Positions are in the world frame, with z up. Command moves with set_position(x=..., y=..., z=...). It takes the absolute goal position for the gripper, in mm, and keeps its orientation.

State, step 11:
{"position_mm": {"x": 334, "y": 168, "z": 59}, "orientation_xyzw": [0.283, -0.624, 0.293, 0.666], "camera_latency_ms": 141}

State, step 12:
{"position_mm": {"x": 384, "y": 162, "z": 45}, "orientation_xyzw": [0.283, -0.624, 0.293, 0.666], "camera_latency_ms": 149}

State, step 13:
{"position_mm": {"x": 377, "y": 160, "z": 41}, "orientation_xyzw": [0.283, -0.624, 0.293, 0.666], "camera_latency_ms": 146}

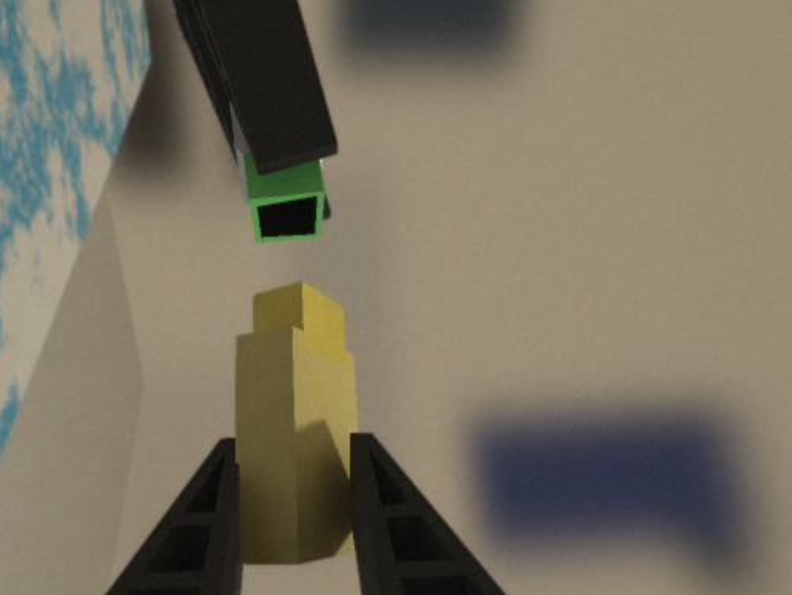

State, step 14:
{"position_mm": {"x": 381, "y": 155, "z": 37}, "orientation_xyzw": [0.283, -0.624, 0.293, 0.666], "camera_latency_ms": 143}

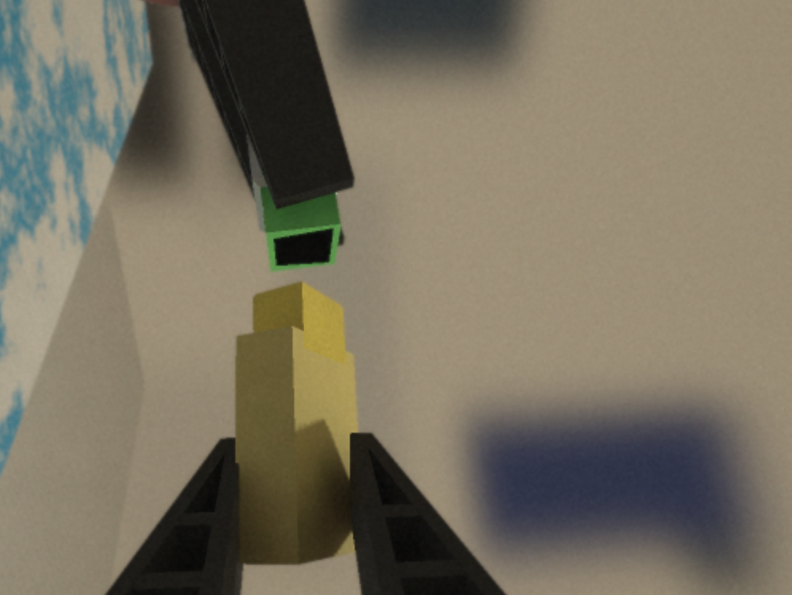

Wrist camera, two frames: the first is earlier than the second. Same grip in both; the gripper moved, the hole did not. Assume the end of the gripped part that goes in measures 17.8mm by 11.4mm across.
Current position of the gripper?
{"x": 381, "y": 155, "z": 37}
